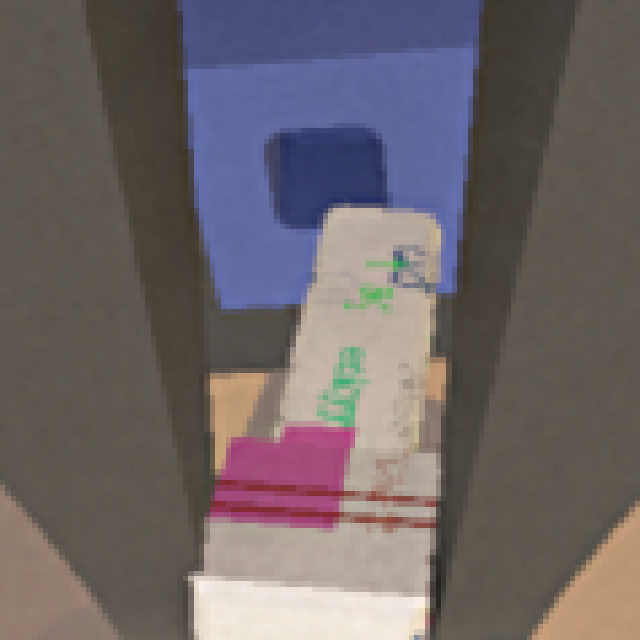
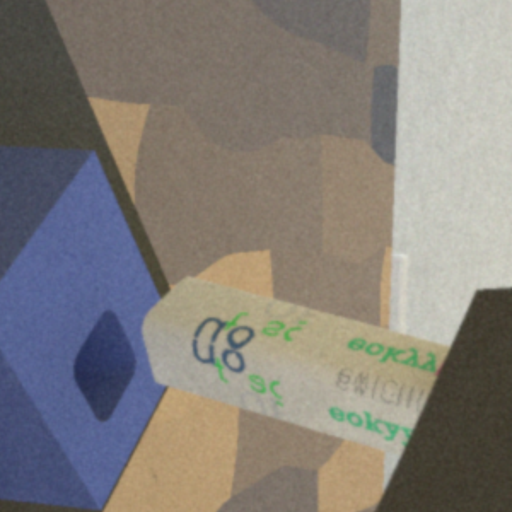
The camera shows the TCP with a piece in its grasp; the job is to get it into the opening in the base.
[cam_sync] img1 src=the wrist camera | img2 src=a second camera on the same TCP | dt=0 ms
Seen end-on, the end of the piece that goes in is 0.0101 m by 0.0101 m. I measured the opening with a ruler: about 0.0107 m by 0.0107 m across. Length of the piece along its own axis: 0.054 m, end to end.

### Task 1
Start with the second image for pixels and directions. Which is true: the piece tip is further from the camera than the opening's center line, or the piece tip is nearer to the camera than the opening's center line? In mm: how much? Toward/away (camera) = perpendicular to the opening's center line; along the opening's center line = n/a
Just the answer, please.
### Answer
nearer, 2.0 mm
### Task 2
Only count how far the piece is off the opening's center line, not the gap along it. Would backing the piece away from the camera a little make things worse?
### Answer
No
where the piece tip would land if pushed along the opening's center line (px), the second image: (100, 324)
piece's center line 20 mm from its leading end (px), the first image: (358, 388)
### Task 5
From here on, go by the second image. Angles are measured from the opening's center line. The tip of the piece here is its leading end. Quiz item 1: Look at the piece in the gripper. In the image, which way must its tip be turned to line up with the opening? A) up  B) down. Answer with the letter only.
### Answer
B
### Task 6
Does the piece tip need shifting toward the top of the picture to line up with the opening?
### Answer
no
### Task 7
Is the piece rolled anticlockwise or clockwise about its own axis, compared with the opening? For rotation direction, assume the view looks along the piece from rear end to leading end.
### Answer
clockwise
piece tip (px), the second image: (175, 330)
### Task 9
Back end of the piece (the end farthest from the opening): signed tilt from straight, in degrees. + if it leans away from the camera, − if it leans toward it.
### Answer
-5°
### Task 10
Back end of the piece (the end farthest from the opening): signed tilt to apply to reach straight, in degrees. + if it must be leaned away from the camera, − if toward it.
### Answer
5°
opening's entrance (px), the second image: (106, 366)
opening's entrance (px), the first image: (327, 179)
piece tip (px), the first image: (380, 263)
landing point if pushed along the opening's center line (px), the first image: (381, 196)
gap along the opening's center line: 9.3 mm
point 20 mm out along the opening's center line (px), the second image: (267, 379)
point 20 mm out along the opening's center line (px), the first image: (319, 328)
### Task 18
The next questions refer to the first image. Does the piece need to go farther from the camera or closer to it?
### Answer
Closer to the camera, by 1.6 mm.
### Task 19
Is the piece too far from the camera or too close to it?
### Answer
Too far from the camera, by 1.6 mm.
